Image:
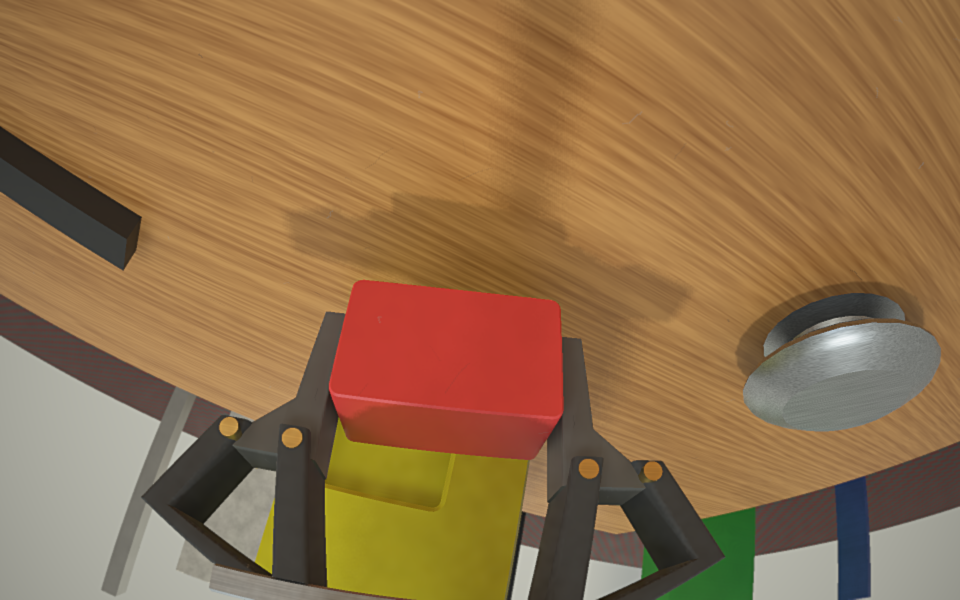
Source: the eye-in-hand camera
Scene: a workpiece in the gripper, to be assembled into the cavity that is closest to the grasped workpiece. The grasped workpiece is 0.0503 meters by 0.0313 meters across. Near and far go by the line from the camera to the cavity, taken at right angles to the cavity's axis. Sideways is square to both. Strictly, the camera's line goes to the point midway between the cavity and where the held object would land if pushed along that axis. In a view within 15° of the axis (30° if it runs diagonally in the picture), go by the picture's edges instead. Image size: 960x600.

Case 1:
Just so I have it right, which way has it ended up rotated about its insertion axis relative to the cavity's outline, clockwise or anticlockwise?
Anticlockwise
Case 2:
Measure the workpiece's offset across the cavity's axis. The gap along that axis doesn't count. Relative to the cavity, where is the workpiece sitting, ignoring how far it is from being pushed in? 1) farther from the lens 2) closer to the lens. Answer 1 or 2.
2
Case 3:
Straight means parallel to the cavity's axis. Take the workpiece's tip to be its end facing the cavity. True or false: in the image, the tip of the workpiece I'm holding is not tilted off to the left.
False
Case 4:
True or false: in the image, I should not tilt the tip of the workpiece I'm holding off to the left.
True
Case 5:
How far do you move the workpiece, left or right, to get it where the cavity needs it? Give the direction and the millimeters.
25.5 mm left
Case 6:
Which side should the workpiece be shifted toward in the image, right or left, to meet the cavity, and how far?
Left, 25.5 mm
